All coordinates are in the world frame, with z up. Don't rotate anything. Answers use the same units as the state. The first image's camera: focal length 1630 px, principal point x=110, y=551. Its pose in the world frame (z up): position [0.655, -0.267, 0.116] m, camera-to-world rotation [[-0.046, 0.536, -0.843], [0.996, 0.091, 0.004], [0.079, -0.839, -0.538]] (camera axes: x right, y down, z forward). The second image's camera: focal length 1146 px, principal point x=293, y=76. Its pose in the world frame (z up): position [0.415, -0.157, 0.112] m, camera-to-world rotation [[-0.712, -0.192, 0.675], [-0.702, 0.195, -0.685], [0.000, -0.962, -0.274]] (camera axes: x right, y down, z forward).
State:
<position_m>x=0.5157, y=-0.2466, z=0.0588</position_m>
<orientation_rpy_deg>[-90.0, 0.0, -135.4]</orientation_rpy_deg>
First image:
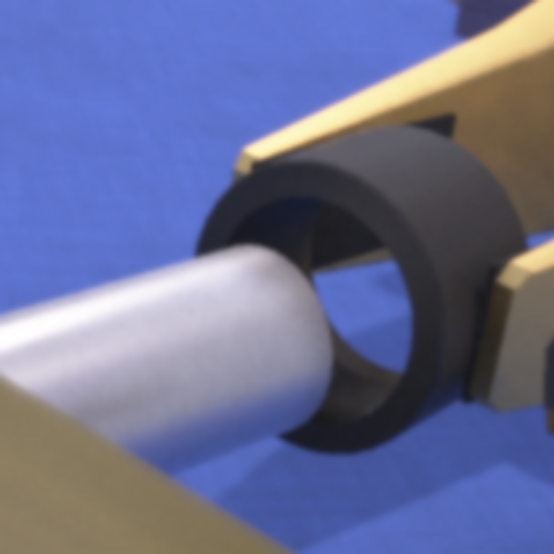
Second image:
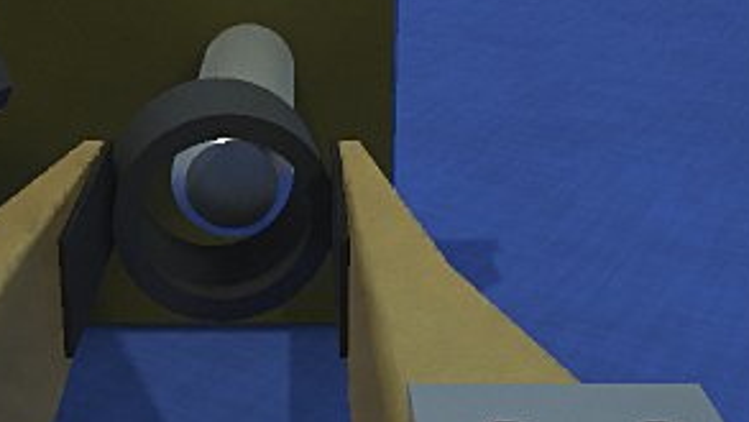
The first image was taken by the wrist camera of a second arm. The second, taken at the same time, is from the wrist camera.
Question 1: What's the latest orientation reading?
[-90.0, 0.0, -135.4]
